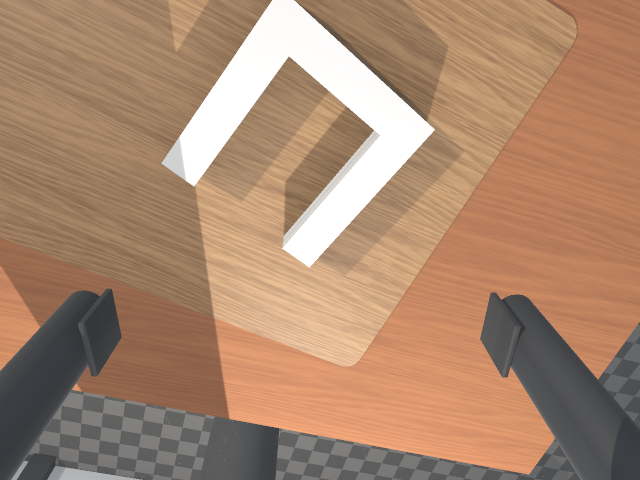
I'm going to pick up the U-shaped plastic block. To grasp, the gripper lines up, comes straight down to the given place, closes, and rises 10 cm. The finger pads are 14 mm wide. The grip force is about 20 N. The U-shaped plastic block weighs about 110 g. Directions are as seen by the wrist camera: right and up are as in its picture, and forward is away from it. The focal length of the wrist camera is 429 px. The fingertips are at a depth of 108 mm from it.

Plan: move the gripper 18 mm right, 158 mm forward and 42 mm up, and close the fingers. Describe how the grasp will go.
It's held firmly, and lifts cleanly.

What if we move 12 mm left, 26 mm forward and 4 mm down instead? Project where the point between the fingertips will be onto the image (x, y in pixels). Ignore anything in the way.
(266, 312)

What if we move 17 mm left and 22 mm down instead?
(235, 403)
